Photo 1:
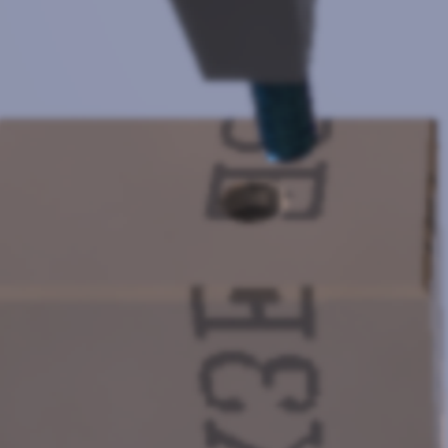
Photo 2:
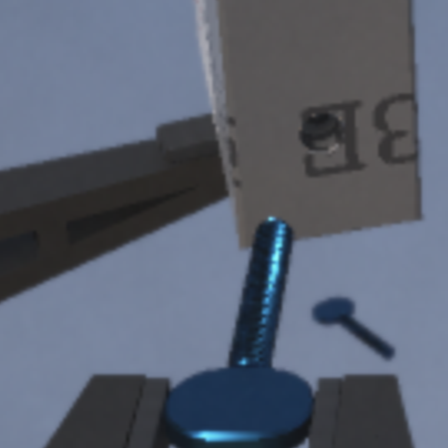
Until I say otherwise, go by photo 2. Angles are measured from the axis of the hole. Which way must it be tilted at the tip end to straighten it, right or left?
left
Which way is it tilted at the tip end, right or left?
right
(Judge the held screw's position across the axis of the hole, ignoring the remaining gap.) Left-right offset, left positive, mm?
7 mm
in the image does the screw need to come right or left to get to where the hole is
right
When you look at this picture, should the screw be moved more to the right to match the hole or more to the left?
right
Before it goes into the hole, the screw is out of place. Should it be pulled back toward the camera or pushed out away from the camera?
Pulled back
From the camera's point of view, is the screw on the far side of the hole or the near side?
The far side
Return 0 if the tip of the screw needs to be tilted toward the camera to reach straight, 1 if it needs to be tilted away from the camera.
0
